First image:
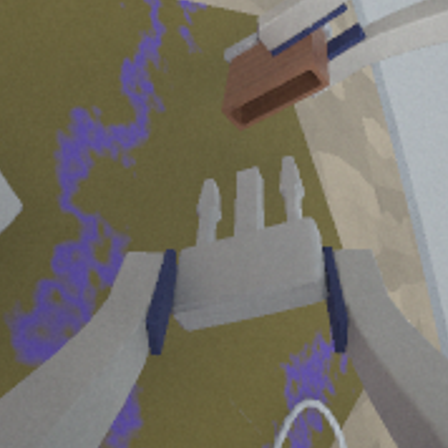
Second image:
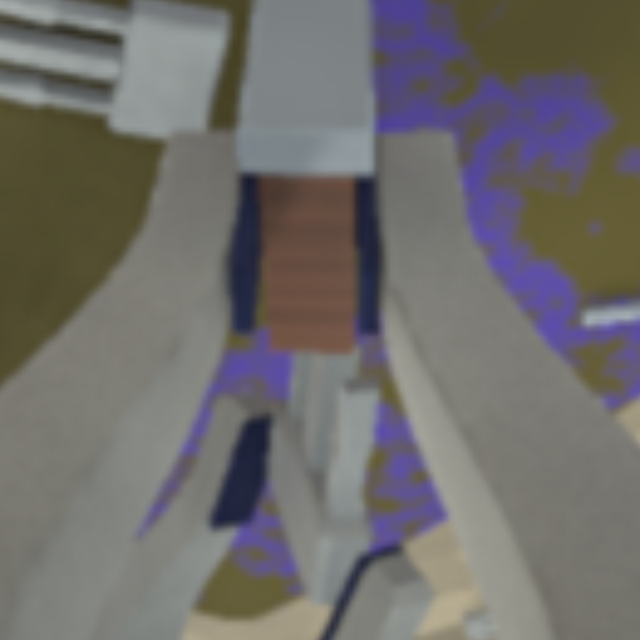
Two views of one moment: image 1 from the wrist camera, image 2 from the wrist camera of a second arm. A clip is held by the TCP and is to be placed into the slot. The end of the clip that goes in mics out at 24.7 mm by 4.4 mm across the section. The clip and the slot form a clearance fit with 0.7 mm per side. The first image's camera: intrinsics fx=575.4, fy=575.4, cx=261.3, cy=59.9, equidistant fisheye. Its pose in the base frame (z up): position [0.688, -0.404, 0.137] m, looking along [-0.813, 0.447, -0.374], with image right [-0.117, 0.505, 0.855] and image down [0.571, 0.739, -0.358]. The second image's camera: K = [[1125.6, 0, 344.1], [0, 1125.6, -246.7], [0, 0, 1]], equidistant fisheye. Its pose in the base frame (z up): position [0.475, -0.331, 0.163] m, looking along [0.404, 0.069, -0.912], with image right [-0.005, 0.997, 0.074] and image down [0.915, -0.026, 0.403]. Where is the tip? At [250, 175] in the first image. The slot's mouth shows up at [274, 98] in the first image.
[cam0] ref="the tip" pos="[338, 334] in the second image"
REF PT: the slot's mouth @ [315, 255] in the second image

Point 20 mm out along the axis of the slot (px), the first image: [271, 149]
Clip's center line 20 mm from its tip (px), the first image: [249, 229]
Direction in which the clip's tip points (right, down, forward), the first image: [-0.01, -0.40, 0.92]
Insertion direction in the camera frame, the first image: [0.05, -0.54, 0.84]
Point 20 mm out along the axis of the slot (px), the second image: [318, 367]
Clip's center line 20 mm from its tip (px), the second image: [324, 438]
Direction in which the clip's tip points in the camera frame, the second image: [0.10, -0.98, -0.19]
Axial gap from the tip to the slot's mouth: 22.4 mm
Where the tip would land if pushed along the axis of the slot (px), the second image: [337, 209]
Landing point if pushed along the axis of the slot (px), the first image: [256, 117]
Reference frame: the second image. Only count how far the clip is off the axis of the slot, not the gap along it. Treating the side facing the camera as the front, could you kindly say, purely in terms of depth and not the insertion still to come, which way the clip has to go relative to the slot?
Toward the front
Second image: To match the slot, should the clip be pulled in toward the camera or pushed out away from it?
Pulled in
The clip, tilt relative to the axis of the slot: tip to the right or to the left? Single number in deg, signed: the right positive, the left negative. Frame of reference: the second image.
6
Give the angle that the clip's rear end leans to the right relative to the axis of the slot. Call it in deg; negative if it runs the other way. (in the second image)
-6
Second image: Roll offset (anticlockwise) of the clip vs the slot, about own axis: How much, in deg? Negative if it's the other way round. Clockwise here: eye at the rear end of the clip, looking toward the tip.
-16
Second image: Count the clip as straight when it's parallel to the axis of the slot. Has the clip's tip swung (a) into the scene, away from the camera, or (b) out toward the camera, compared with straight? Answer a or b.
a
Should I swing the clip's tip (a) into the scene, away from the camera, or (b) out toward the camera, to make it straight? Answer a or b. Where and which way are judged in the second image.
b
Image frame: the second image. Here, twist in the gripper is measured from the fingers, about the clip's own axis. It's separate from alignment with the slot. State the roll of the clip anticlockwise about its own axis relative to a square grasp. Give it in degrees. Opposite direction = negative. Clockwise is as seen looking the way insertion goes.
18
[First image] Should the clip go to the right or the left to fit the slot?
It should go to the right.
